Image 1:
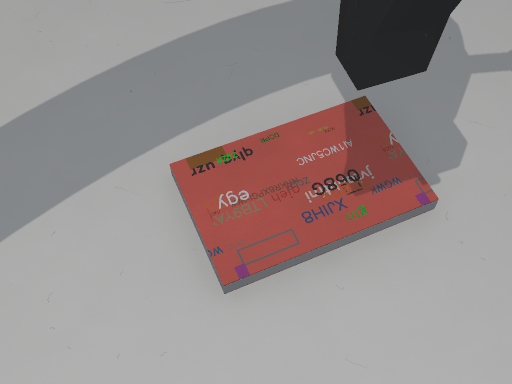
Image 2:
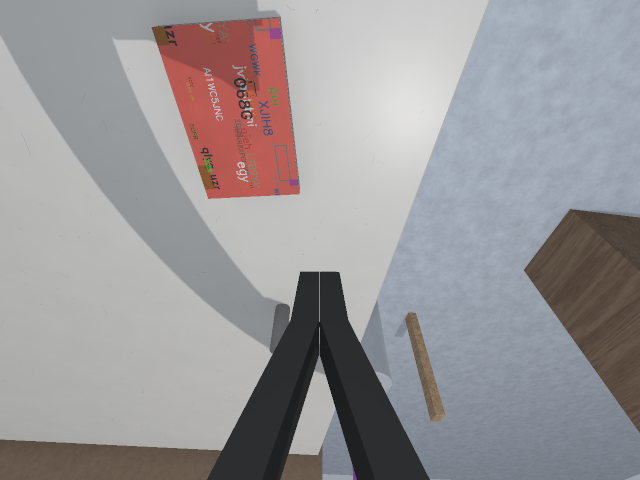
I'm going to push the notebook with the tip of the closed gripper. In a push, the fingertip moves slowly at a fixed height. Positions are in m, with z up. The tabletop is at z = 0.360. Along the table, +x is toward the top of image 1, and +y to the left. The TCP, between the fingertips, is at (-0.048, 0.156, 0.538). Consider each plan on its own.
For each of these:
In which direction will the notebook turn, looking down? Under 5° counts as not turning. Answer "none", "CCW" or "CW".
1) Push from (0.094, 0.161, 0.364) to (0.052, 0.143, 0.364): CW
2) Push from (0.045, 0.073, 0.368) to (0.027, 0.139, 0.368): none
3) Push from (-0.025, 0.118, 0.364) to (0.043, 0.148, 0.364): CCW
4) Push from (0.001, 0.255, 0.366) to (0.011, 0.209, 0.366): none
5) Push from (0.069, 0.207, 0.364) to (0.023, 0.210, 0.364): CCW
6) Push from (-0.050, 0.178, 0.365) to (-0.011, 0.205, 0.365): CW
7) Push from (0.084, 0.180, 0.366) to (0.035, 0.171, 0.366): none
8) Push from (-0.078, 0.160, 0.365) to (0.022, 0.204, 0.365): CW
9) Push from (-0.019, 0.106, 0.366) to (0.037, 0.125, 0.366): CCW
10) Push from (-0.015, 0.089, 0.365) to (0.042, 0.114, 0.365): CCW
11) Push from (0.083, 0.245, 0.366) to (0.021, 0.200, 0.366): CCW
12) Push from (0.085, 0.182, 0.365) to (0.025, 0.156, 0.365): CW
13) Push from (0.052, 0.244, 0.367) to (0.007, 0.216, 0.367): CCW
